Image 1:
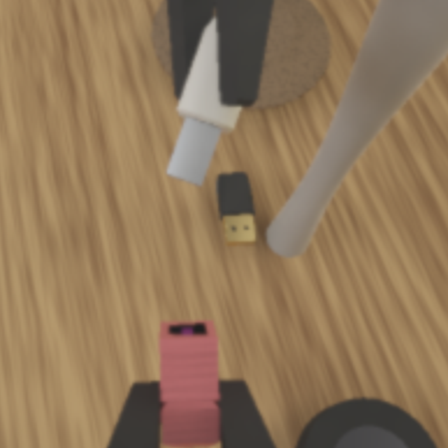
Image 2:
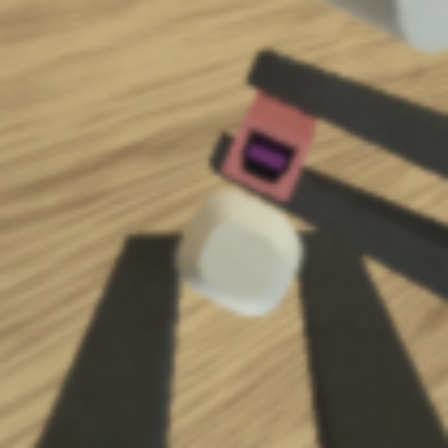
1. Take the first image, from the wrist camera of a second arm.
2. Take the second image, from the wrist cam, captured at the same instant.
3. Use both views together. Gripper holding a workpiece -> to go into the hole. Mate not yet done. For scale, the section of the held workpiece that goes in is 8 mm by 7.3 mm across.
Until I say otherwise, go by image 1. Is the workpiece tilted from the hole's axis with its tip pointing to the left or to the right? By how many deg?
Left, 21°
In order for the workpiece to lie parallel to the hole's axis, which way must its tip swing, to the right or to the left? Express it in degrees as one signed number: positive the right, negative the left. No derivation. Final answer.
21
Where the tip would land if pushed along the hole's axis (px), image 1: (187, 329)
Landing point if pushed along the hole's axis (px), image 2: (265, 158)
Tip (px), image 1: (183, 180)
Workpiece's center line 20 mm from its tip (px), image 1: (218, 84)
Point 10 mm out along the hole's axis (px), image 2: (258, 179)
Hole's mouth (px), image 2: (265, 158)
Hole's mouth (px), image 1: (187, 329)
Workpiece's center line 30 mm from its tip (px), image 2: (238, 256)
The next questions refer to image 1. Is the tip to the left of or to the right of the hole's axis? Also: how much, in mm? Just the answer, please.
0.0 mm
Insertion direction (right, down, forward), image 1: [0.03, 0.99, 0.14]
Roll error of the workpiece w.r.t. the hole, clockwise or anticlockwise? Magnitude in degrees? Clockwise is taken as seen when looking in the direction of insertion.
Clockwise, 2°
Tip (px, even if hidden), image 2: (238, 233)
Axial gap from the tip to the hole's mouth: 31.0 mm
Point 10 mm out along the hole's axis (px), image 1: (186, 282)
